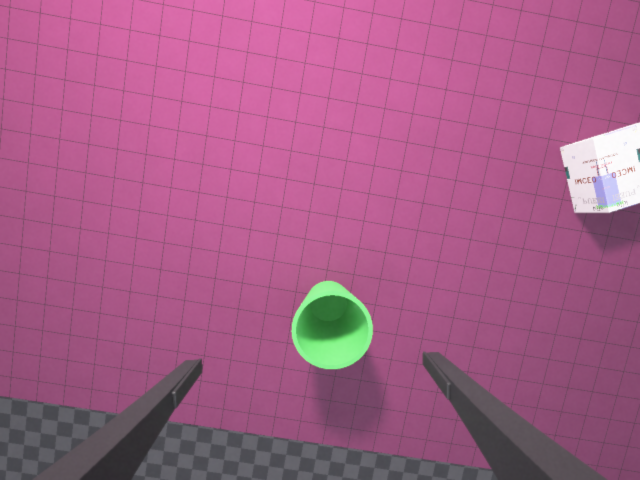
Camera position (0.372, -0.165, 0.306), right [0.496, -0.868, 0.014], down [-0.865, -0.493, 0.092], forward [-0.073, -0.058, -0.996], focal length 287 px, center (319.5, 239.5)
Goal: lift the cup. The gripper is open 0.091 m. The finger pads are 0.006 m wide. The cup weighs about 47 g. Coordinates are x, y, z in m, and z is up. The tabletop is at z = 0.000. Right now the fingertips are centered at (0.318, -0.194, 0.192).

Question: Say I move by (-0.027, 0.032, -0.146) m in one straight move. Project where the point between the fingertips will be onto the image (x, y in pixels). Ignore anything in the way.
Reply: (269, 288)

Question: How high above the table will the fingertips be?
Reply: 0.046 m

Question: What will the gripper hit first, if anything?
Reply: The cup
